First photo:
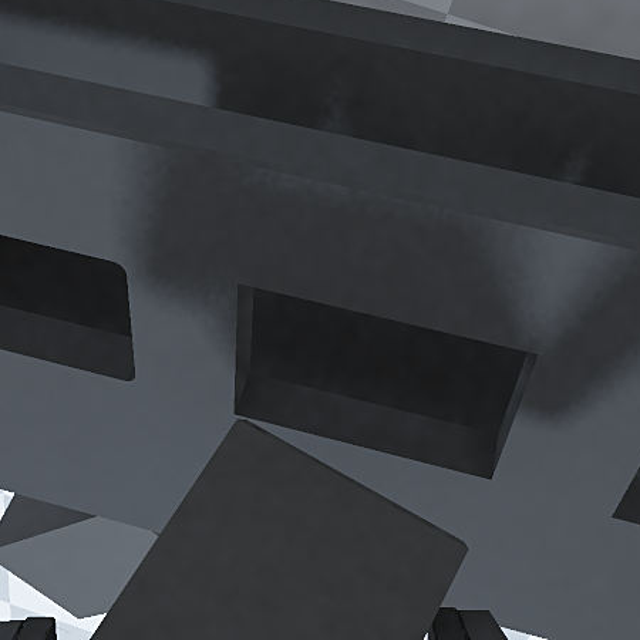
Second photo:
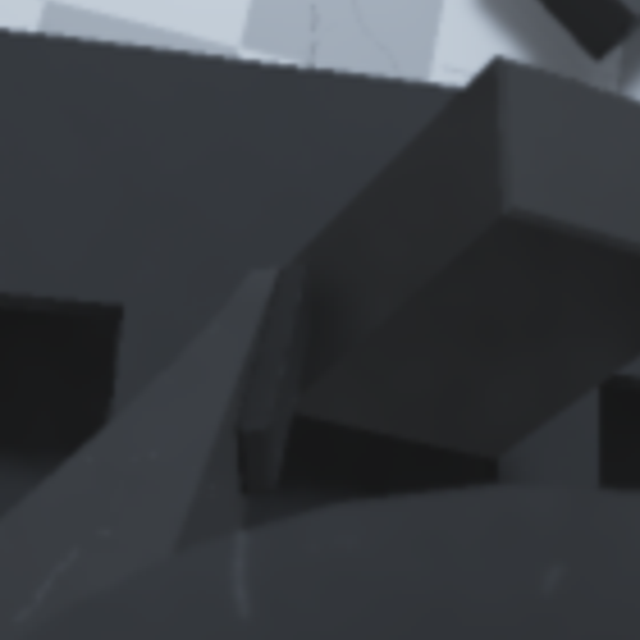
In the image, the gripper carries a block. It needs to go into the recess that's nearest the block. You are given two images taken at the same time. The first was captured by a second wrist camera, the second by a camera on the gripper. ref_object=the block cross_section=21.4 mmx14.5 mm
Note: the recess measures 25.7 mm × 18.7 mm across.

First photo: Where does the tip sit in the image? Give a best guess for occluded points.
[347, 504]
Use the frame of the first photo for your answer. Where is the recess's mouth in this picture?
[371, 387]
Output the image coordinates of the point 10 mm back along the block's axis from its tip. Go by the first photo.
[288, 605]
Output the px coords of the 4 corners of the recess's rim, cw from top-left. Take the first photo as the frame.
[237, 283], [538, 354], [491, 480], [233, 414]
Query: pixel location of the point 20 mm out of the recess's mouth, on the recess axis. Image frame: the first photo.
[318, 585]
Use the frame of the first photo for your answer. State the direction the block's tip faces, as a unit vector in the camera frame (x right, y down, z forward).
[0.51, -0.74, 0.45]
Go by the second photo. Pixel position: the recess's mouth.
[369, 439]
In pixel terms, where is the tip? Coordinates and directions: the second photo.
[389, 363]
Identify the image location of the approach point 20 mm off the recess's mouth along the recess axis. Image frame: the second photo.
[417, 396]
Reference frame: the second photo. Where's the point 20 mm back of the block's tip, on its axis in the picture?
[500, 267]
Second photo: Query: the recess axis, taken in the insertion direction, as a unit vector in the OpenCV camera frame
[-0.23, 0.44, 0.87]
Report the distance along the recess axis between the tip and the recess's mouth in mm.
9.3 mm
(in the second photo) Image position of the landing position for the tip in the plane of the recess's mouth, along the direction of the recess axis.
[368, 384]
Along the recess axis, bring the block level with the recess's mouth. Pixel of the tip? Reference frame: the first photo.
[368, 421]
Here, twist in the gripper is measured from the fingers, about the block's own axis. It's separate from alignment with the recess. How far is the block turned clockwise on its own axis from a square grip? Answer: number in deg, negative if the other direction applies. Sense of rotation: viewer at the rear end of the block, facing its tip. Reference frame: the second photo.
+0.8
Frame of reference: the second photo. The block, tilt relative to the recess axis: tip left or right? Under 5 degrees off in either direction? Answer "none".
Left
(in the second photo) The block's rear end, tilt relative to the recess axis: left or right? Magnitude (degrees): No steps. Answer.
15.8 degrees right
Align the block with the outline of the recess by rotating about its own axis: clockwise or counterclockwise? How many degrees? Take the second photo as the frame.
2.4 degrees counterclockwise
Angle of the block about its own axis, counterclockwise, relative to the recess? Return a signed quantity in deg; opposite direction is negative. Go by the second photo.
-2.4
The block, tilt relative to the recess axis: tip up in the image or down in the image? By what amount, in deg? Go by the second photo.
12.0 degrees down
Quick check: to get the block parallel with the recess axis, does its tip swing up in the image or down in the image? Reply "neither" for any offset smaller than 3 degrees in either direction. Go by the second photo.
Up
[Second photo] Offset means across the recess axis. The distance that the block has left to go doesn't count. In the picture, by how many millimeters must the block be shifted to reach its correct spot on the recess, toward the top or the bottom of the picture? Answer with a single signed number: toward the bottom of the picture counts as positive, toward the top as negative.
+5.2 mm
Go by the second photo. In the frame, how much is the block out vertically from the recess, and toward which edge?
5.2 mm, toward the top edge
